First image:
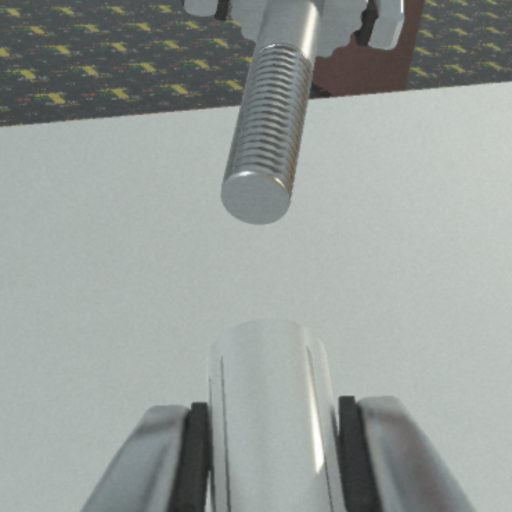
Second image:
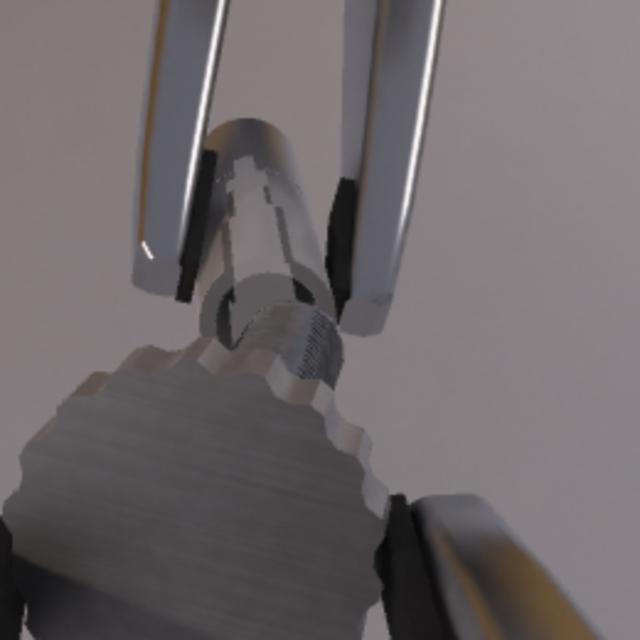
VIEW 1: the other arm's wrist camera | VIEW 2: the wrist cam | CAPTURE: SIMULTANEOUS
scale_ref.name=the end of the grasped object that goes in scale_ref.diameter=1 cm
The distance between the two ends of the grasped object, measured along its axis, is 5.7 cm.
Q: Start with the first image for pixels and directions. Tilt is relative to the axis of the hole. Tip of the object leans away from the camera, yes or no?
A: Yes
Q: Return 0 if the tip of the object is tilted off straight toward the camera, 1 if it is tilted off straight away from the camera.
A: 1
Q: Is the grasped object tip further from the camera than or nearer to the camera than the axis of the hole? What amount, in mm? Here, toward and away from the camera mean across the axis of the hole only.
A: 6.3 mm nearer
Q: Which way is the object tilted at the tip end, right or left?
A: Left
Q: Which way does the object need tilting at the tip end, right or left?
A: Right
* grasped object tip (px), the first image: [254, 200]
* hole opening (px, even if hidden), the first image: [266, 362]
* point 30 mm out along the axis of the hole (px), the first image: [252, 217]
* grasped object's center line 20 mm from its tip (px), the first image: [273, 110]
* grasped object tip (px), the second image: [292, 351]
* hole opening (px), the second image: [267, 322]
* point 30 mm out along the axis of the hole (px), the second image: [284, 433]
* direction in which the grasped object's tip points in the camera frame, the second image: [0.17, -0.28, 0.94]
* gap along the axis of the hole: 25.3 mm
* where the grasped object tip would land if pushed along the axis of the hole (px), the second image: [277, 267]
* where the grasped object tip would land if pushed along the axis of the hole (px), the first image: [266, 325]
